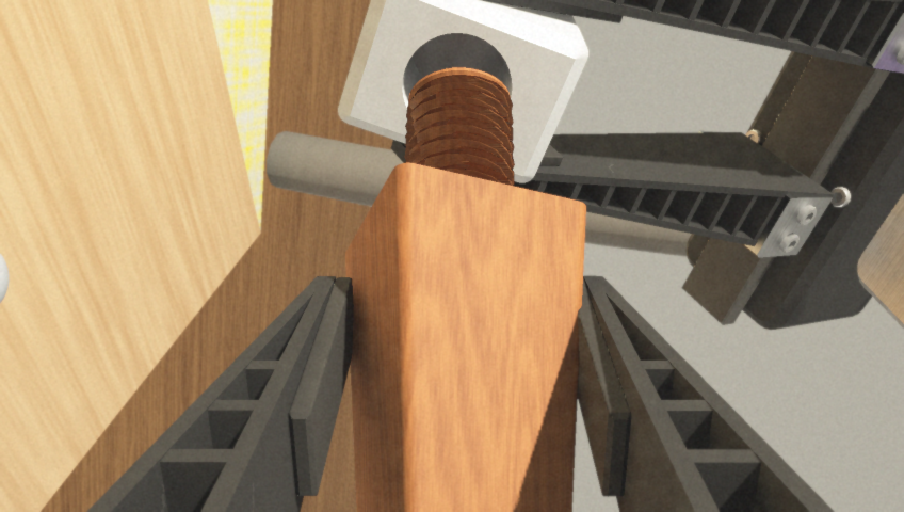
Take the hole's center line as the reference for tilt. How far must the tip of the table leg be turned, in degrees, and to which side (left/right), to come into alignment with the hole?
2 degrees, right

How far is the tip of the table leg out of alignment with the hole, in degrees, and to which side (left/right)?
2 degrees, left

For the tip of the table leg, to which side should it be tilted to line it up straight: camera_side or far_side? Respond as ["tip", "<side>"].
["tip", "far_side"]

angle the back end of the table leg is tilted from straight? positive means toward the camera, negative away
-31°

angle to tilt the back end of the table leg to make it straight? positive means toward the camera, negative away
+31°
